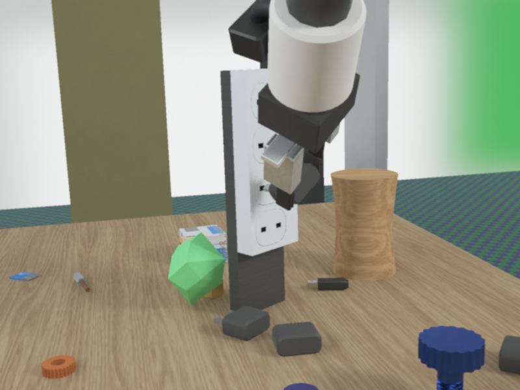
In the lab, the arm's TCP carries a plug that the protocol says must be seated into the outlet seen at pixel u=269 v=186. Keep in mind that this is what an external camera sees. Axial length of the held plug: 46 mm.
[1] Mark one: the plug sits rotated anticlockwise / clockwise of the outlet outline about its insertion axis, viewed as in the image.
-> anticlockwise

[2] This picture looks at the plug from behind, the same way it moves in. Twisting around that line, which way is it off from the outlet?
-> Counterclockwise.

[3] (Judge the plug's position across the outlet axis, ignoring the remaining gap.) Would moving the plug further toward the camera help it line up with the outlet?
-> No

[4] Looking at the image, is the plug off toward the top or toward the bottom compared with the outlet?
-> It's off toward the top of the image.

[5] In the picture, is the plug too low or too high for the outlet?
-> It's too high in the picture.

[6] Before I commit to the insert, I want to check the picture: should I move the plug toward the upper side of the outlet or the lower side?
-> Move it toward the lower side in the picture.

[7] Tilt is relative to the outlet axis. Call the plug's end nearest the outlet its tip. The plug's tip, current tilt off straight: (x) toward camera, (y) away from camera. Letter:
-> y

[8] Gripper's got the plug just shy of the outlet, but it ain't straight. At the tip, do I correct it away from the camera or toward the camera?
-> Toward

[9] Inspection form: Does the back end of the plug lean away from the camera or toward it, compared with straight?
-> The back end leans 7° toward the camera.
